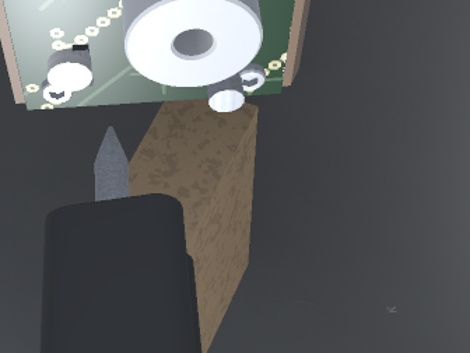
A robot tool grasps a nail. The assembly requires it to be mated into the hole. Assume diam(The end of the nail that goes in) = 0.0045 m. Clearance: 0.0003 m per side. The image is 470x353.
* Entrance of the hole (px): x=193, y=44
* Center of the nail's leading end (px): x=110, y=128
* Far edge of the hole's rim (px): x=193, y=58
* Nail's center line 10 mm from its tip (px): x=111, y=181
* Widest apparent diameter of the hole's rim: 40 px
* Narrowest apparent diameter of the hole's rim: 27 px
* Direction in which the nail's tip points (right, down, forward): [-0.02, -0.77, 0.64]
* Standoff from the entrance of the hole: 2.9 mm
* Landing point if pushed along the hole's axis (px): x=109, y=111
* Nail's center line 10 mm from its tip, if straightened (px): x=113, y=189
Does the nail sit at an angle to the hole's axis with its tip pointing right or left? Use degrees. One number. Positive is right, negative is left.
0.3
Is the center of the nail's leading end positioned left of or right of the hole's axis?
Left
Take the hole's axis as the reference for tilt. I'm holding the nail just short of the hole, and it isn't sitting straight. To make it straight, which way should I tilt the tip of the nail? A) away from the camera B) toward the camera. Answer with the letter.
B
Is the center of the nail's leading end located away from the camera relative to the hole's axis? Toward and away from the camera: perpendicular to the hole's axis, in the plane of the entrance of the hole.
Yes
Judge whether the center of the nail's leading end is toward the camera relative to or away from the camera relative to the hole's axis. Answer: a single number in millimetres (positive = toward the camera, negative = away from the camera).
-12.3
